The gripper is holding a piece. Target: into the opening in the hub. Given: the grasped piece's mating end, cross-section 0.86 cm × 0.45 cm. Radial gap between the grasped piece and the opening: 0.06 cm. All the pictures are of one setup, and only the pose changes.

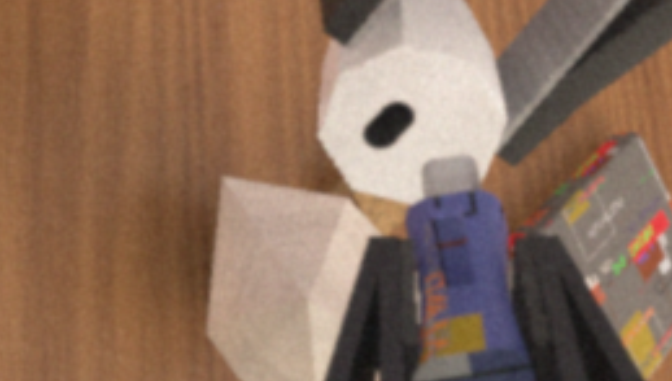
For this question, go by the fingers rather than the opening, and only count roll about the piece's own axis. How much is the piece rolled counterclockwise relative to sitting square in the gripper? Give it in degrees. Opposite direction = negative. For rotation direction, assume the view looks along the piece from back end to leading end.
11
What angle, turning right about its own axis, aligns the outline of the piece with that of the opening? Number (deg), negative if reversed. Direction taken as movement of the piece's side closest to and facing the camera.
-40

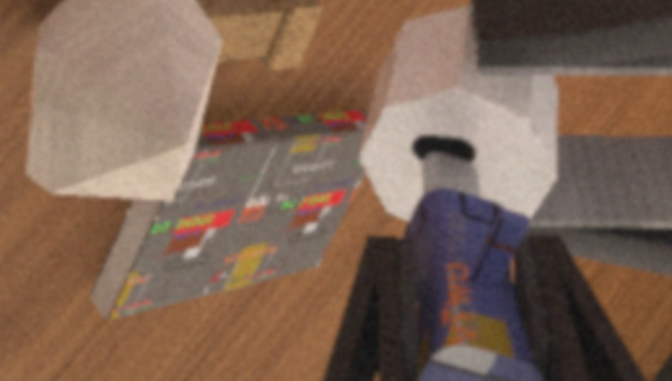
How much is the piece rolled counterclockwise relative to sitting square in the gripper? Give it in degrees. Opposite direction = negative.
-20
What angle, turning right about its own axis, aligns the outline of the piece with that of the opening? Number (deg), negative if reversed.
-20

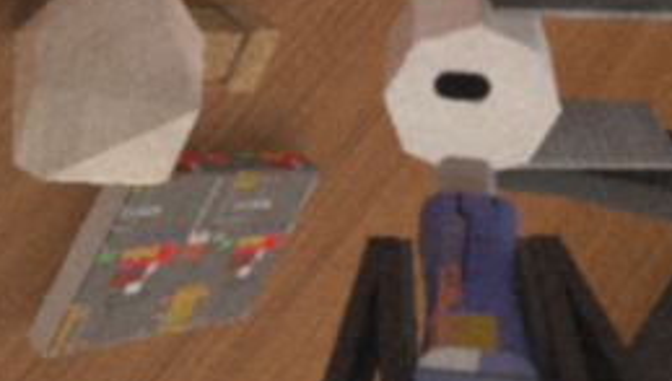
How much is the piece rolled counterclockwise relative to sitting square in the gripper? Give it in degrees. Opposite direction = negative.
-4
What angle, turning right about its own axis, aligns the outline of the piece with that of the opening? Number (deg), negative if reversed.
0

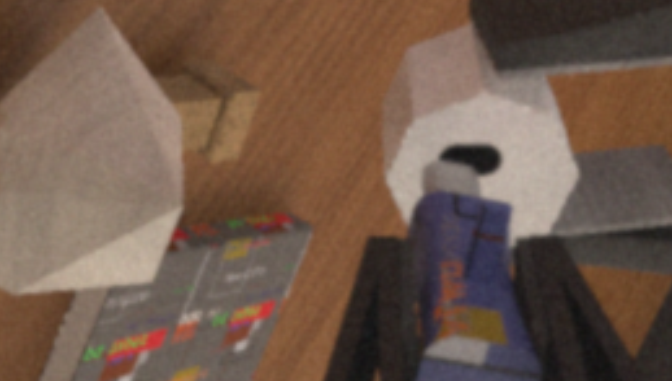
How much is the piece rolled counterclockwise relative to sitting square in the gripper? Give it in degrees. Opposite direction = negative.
-12
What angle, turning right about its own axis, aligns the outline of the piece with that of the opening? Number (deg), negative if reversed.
-12

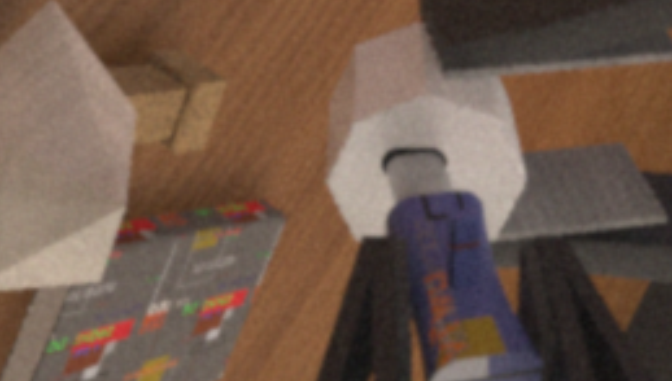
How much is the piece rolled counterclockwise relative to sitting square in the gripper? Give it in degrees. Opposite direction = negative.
0
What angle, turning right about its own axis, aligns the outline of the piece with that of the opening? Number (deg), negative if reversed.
0

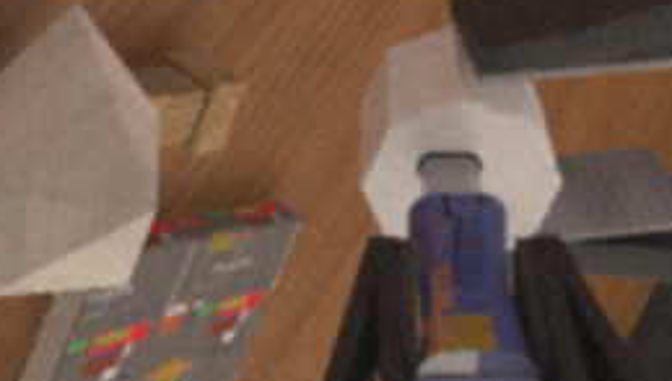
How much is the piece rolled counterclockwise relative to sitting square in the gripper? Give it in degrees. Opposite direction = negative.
0
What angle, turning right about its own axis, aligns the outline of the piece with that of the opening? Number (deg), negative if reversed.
0

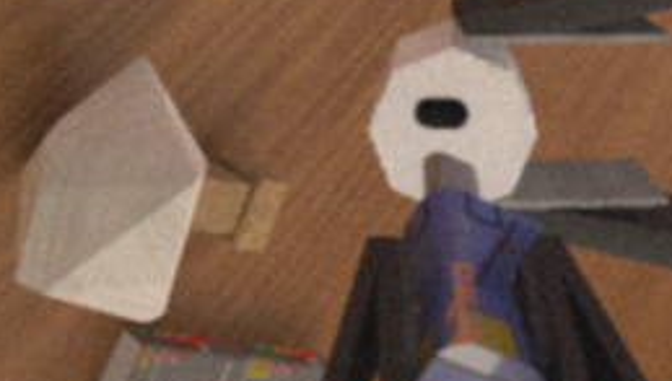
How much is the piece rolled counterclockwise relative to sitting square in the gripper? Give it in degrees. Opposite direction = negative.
-27
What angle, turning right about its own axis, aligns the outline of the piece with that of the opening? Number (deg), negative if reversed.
-27

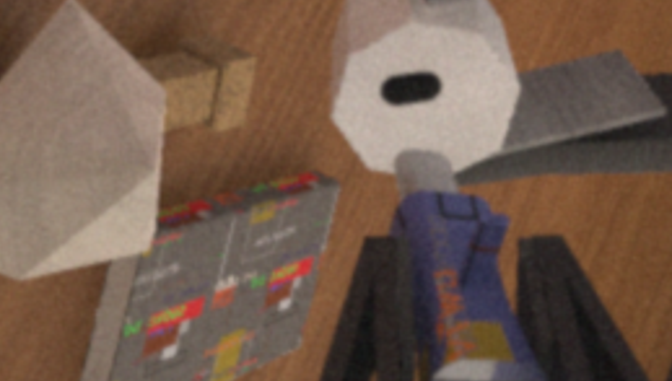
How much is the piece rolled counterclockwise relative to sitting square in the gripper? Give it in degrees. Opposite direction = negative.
-14
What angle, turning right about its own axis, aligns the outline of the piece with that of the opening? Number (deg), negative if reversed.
-22
